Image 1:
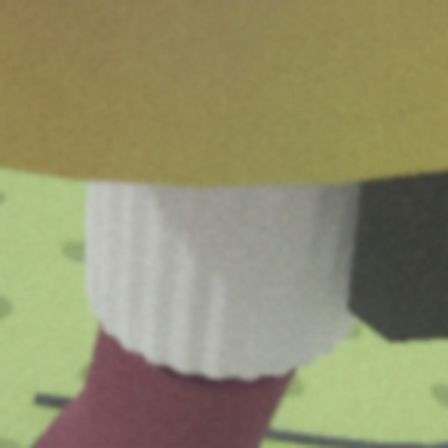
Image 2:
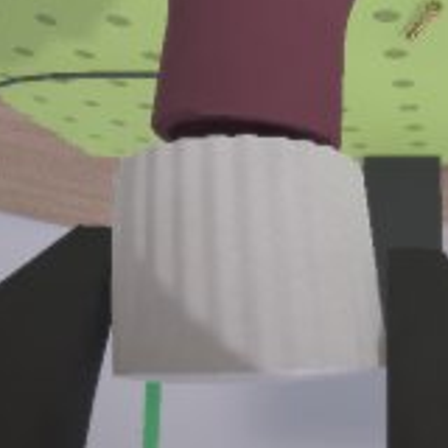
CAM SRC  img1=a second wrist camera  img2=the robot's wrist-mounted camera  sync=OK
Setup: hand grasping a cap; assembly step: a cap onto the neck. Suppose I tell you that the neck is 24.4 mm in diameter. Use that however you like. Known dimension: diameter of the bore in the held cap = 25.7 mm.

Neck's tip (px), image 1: (208, 316)
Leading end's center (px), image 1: (223, 285)
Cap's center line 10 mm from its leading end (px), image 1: (233, 214)
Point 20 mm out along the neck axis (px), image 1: (260, 179)
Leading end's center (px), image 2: (238, 182)
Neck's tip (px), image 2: (245, 143)
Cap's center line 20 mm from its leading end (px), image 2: (248, 339)
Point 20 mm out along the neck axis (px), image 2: (234, 298)
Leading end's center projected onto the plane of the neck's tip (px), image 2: (241, 143)
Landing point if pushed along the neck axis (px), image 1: (211, 318)
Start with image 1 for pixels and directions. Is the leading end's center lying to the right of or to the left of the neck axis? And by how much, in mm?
Right, 0.4 mm
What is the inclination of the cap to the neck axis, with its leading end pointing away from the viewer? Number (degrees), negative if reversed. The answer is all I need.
2
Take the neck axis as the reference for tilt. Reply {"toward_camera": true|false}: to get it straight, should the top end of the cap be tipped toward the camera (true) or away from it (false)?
{"toward_camera": false}
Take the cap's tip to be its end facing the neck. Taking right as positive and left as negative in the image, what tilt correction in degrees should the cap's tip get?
-10°
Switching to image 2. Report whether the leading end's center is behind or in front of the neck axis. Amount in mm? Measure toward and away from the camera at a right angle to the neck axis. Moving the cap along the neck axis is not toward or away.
Behind, 0.2 mm
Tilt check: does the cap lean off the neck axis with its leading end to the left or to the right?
Left
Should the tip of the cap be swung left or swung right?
It should be swung right.
